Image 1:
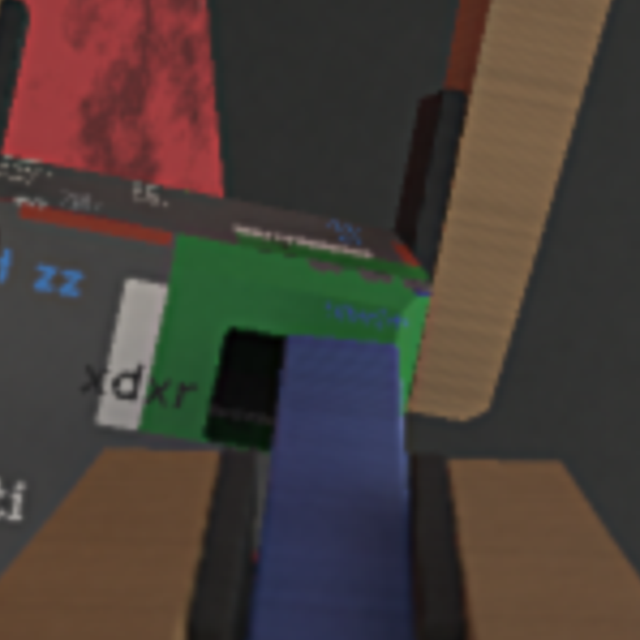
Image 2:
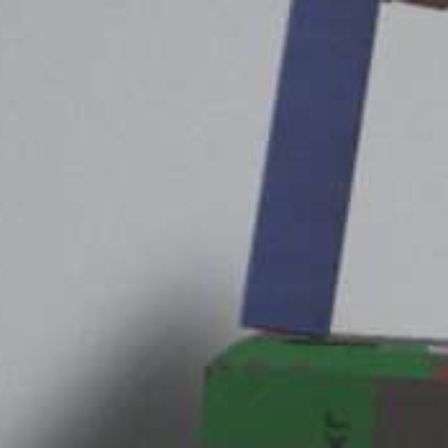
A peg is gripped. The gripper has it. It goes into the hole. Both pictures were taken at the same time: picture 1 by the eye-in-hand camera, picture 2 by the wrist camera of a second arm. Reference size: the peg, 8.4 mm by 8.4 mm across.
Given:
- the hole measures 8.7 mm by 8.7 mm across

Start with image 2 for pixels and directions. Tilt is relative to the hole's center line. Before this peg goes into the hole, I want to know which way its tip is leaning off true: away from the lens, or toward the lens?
Toward the lens
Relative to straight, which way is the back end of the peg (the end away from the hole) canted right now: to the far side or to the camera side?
Far side
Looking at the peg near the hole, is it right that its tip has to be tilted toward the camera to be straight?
No
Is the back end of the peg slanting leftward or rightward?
It slants rightward.
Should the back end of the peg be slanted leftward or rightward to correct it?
It should be slanted leftward.
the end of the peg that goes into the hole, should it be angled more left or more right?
right
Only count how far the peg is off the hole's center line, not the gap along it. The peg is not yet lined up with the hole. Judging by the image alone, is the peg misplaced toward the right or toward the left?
Toward the left
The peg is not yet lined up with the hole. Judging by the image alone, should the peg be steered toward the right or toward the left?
Toward the right
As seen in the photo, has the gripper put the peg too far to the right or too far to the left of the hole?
It has put it too far to the left.
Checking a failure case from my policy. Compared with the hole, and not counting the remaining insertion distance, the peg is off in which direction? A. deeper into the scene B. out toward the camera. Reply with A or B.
B
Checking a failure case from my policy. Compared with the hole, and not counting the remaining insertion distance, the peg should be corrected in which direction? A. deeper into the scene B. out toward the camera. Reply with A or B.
A
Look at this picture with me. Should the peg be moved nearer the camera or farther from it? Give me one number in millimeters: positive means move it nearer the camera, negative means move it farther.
-1 mm
